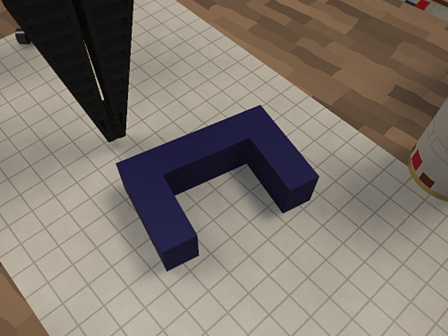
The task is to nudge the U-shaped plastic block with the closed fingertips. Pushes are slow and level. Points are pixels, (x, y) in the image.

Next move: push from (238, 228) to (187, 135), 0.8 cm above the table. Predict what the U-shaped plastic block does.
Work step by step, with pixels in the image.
In the image, it goes mostly up.
The center of mass is at (211, 174). Projected to the push's height, it's at (211, 179).
The push's line passes through the center of mass.
Pushing up, through the center of mass, slides it with almost no turn.
Answer: It slides along with almost no turn.
